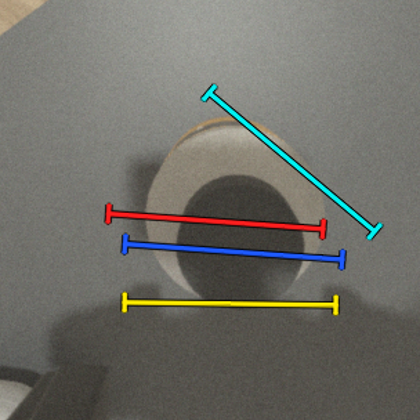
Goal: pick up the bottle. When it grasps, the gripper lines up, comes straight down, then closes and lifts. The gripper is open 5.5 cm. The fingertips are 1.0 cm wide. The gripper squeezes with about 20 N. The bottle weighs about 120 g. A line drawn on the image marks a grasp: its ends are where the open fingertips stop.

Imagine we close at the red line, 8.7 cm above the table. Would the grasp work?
Yes.
